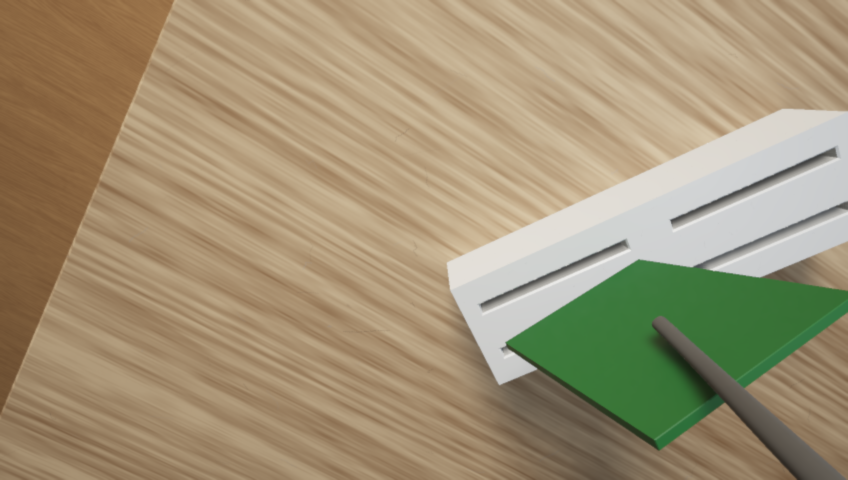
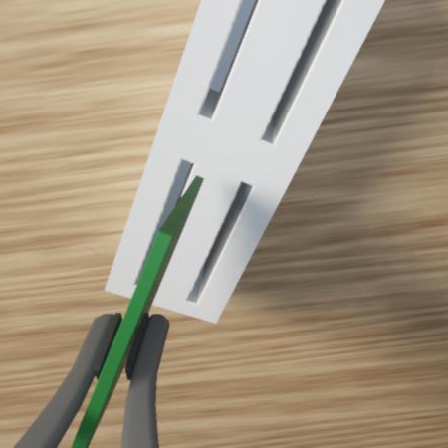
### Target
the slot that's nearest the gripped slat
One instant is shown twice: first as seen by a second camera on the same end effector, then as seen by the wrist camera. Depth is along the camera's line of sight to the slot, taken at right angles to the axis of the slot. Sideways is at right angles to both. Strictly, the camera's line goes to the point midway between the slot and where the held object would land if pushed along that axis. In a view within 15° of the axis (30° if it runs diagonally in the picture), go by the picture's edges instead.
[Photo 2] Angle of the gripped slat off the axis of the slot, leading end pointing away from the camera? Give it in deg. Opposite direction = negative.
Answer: +20

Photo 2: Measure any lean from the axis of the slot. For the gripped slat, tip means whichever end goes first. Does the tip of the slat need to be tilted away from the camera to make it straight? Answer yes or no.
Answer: no

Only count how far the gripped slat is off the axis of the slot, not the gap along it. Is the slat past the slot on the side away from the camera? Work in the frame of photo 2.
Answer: No

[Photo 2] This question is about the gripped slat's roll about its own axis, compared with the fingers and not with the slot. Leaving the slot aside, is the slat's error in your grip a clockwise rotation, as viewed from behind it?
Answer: Yes

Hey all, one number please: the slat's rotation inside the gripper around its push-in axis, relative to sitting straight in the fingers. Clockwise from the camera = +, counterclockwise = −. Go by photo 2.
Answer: 23°

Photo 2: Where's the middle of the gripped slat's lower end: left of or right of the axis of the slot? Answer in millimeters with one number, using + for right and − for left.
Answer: +5.0

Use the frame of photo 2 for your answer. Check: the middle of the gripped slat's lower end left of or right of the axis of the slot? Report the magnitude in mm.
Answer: 5.0 mm right
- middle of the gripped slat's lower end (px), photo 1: [575, 302]
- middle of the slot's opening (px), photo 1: [552, 277]
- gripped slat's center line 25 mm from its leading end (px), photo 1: [616, 316]
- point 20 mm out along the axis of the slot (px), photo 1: [565, 297]
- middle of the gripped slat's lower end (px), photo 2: [167, 255]
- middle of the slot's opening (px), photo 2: [162, 230]
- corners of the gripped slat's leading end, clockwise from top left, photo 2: [196, 175], [204, 178], [140, 331], [133, 329]
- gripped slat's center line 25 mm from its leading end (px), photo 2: [155, 279]
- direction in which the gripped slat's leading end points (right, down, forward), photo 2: [-0.08, -0.22, 0.97]
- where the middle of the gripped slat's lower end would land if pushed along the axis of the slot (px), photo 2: [175, 229]
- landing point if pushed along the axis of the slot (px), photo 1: [562, 284]

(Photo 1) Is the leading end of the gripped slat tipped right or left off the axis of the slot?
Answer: left

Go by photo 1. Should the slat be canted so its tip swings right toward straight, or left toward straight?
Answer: Right
